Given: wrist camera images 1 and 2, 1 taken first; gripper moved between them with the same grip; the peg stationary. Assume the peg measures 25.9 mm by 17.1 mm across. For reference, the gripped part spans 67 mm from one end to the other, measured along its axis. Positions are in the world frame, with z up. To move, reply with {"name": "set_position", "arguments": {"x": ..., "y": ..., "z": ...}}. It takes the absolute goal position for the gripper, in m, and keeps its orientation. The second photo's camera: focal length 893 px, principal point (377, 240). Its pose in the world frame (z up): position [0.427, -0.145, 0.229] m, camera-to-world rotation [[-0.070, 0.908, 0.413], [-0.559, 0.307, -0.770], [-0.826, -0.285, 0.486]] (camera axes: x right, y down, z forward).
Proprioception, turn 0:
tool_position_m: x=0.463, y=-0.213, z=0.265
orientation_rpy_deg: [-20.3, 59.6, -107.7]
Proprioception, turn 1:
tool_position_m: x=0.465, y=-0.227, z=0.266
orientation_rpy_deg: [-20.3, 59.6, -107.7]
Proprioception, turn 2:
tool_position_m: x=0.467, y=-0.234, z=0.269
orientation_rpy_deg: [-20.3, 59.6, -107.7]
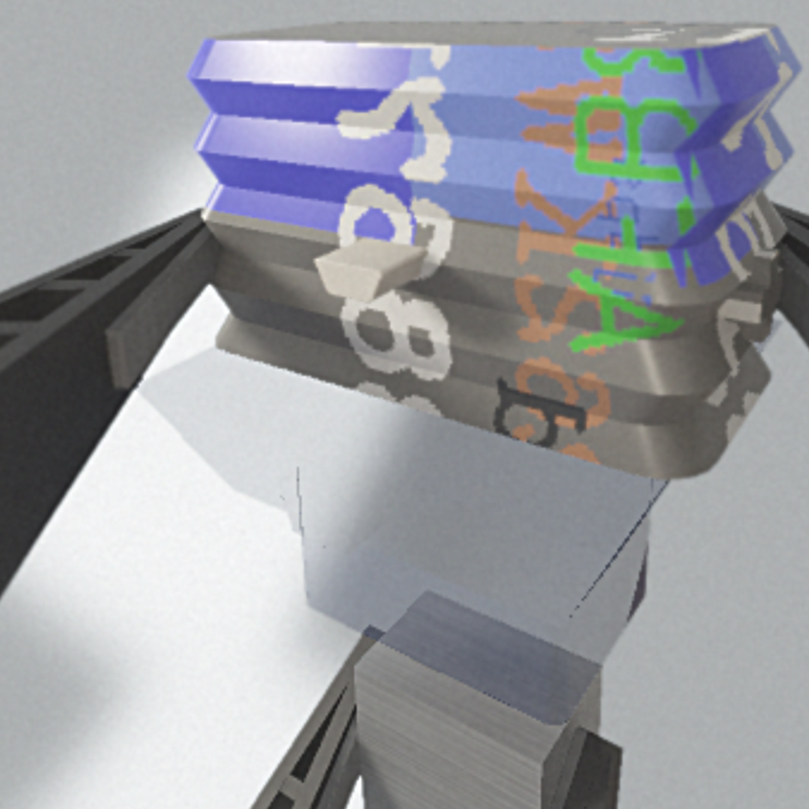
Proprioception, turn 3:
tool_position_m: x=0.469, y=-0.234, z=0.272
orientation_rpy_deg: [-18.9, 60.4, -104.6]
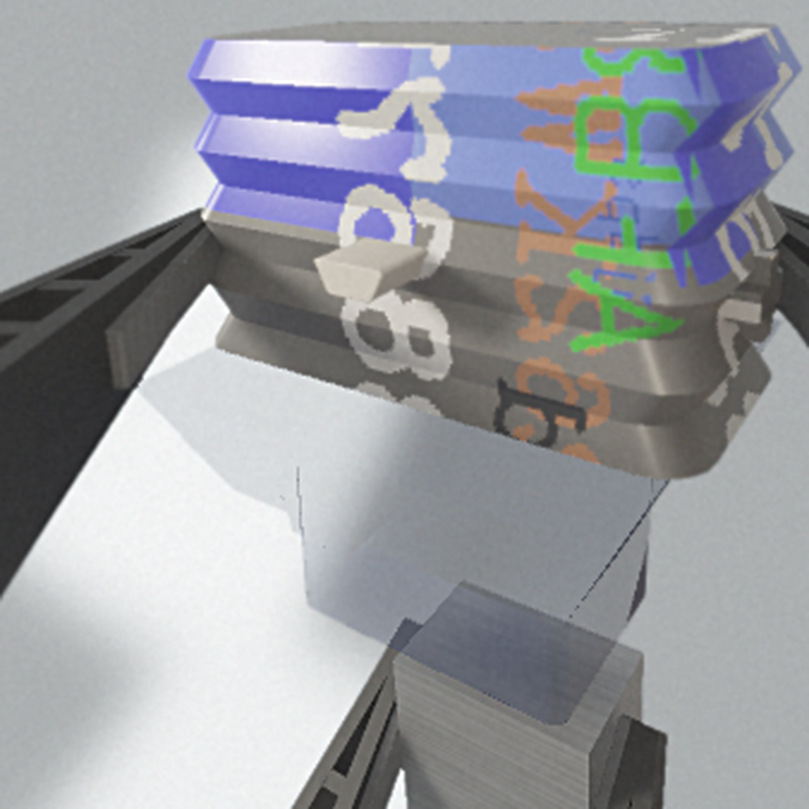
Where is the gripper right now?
x=0.469, y=-0.234, z=0.272
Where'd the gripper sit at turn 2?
x=0.467, y=-0.234, z=0.269
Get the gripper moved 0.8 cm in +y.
{"name": "set_position", "arguments": {"x": 0.469, "y": -0.226, "z": 0.272}}
